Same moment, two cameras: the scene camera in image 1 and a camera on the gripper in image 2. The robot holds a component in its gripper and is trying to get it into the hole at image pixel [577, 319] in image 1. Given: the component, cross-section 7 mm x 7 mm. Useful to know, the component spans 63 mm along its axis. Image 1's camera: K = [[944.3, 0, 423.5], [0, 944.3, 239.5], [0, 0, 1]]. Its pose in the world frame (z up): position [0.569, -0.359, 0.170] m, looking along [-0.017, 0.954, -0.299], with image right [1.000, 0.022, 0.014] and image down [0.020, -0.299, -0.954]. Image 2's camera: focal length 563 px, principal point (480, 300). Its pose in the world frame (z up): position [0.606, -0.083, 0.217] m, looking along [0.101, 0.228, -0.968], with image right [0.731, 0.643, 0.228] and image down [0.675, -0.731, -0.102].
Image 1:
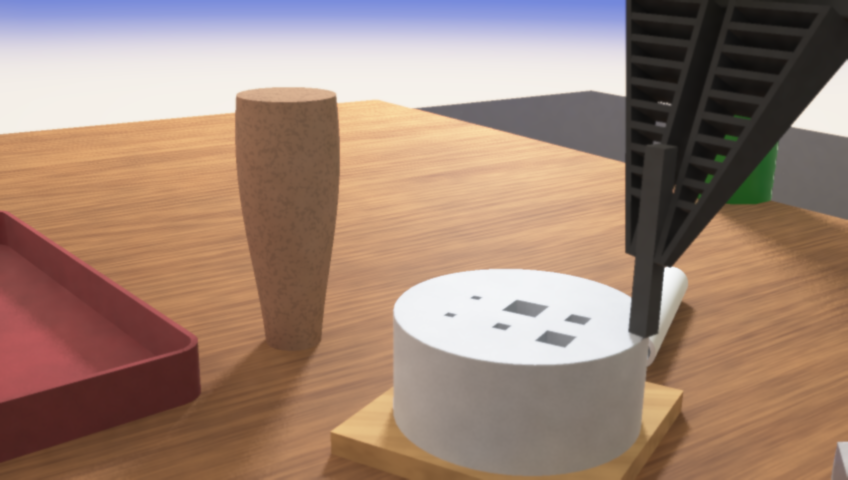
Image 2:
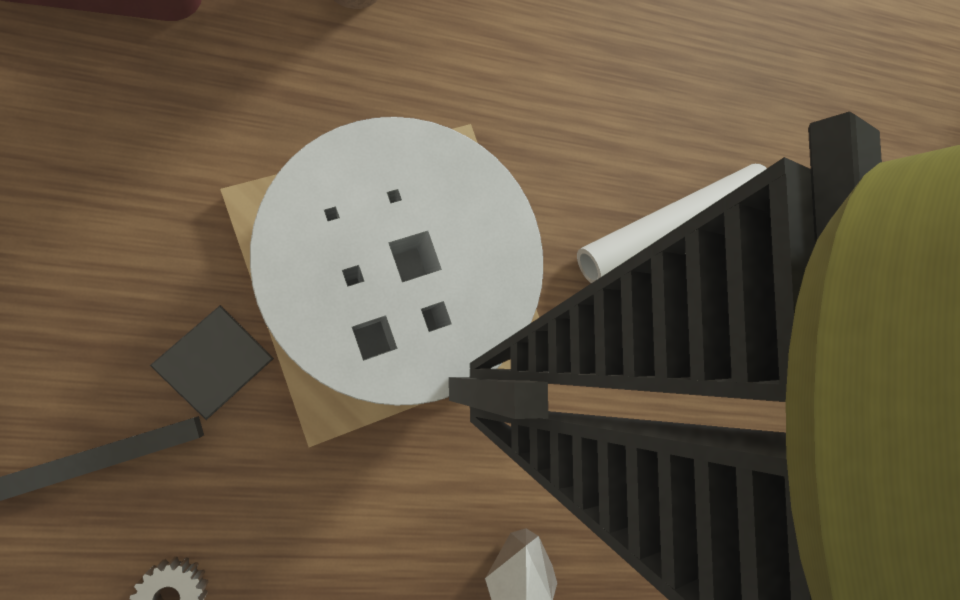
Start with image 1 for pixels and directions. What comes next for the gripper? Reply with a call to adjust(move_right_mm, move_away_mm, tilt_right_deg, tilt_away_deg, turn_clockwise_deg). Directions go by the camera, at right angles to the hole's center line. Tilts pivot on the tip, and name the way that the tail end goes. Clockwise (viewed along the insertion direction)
adjust(-21.8, 7.5, -1, -2, -19)
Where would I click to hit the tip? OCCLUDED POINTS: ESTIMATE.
(643, 333)
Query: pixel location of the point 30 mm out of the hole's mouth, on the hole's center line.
(583, 236)
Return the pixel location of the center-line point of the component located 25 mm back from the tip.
(650, 260)
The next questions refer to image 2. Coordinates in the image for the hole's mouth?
(436, 316)
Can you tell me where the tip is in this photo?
(460, 388)
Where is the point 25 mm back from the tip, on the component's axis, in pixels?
(481, 392)
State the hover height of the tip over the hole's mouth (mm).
0.3
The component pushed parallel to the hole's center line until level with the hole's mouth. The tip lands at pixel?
(459, 388)
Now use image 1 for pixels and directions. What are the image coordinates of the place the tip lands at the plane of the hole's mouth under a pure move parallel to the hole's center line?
(643, 333)
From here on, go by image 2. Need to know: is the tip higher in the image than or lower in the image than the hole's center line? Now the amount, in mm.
21.9 mm lower
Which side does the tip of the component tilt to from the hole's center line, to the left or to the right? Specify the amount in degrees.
2° left
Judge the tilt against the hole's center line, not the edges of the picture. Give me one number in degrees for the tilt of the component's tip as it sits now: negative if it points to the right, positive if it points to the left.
+2°
